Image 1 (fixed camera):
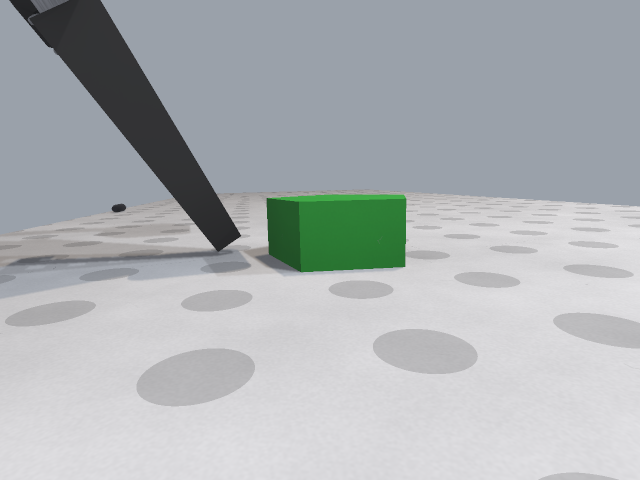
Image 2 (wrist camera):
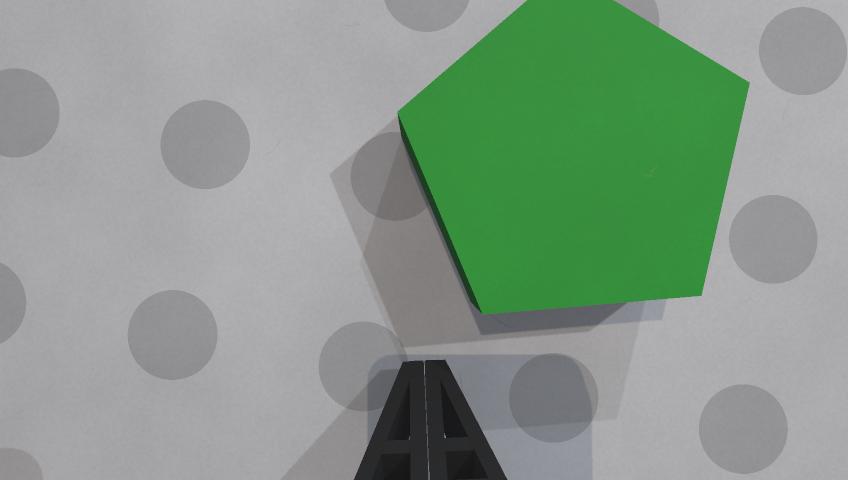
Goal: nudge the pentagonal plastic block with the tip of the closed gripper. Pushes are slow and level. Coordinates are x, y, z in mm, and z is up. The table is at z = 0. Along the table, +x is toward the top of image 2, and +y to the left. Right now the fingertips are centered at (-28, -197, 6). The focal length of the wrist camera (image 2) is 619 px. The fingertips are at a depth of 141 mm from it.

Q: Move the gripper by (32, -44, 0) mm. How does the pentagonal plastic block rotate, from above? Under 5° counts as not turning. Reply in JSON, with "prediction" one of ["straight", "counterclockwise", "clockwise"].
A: {"prediction": "counterclockwise"}

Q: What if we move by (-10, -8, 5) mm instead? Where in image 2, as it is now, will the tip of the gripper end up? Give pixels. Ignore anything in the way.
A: (460, 435)

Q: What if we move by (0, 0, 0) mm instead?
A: (424, 383)

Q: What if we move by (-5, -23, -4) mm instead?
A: (524, 401)
